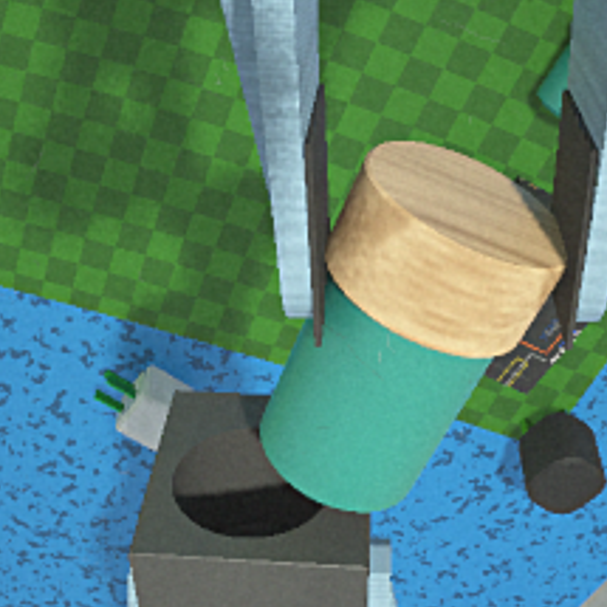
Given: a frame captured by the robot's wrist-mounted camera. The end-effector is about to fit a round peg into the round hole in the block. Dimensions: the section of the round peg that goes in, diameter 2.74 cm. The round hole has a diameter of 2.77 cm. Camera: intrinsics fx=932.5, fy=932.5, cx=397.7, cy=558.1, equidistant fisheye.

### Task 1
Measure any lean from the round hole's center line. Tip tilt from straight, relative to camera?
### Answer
2° away from the camera.
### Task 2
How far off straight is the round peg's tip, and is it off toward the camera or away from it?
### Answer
2°, away from the camera
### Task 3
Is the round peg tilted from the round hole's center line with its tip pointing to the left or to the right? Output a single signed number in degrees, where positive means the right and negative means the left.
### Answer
-19
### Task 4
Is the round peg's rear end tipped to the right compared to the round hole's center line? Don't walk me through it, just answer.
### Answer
yes
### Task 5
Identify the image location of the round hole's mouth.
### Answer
(252, 479)
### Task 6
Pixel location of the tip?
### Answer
(334, 457)
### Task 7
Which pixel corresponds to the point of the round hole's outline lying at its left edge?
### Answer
(172, 480)
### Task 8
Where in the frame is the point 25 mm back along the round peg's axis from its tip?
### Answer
(394, 344)
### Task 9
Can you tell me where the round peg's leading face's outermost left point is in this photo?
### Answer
(268, 440)
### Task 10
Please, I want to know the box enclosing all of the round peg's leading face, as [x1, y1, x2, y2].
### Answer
[268, 408, 398, 510]
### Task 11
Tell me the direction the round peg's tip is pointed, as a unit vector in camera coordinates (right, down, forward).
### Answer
[-0.40, 0.61, 0.69]
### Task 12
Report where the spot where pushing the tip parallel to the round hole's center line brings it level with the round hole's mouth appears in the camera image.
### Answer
(333, 483)
